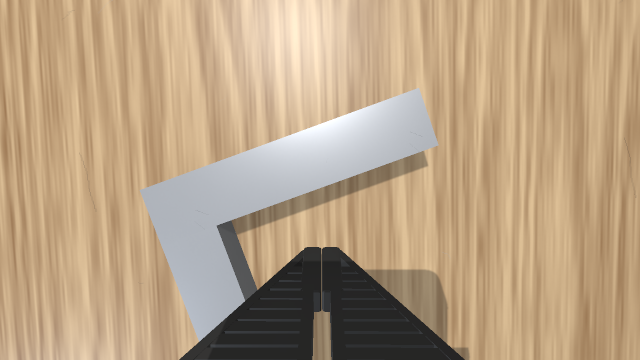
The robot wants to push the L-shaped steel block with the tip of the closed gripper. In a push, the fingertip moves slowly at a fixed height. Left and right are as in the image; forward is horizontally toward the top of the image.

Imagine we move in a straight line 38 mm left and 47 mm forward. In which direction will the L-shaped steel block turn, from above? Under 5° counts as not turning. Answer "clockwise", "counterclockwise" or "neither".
counterclockwise

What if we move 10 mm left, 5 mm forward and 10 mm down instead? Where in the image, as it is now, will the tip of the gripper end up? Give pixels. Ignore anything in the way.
[297, 237]
